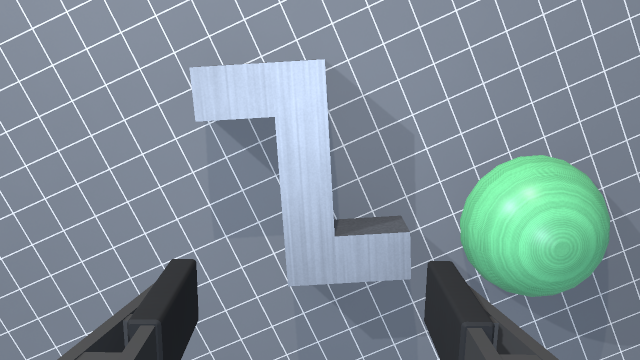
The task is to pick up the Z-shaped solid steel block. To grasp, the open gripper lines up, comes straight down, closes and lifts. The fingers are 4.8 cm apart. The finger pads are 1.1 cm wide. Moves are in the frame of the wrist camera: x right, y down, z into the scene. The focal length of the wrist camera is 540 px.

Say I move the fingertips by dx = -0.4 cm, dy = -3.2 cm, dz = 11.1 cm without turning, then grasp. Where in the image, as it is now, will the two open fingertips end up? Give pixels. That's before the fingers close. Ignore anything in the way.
[249, 157] and [364, 159]

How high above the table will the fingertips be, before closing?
1.6 cm

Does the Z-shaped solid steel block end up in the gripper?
Yes

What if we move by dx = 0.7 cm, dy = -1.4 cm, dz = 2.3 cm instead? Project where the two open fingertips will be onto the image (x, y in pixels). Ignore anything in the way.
[244, 215] and [433, 217]

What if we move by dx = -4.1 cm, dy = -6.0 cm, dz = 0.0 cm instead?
[4, 5] and [232, 8]
